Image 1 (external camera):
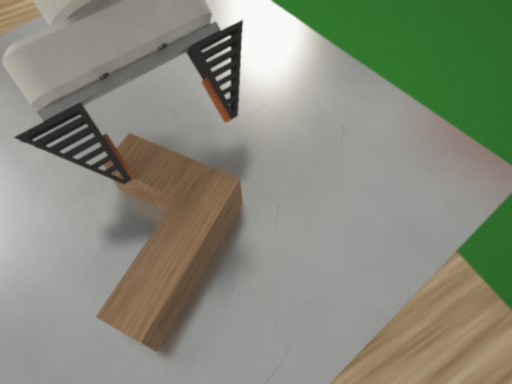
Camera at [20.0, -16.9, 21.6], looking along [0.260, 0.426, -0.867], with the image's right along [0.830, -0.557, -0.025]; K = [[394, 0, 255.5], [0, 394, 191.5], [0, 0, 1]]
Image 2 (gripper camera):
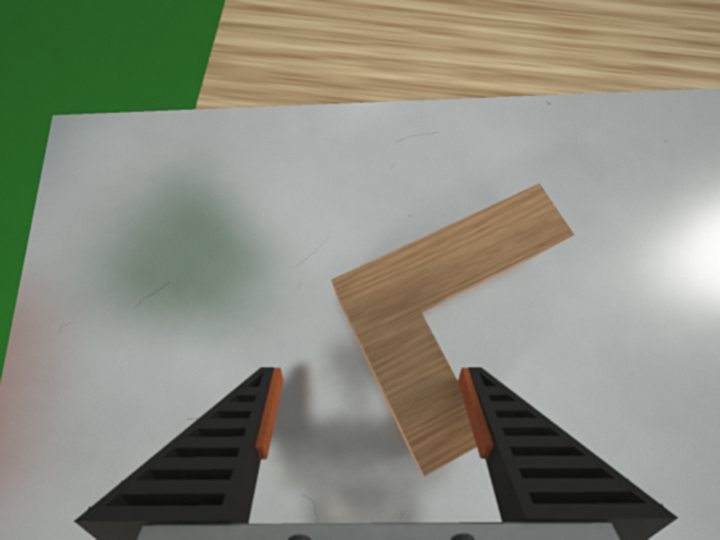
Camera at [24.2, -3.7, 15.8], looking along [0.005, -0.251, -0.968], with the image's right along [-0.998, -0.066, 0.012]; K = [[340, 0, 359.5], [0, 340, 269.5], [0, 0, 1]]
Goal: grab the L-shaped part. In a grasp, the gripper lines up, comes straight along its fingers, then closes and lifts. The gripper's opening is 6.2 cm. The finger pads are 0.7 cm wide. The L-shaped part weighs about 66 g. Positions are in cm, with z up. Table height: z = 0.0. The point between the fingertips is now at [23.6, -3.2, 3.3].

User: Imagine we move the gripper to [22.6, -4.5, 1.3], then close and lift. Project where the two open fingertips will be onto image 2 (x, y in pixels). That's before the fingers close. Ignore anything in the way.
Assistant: [320, 339] and [468, 339]

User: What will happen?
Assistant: It's held firmly, and lifts cleanly.
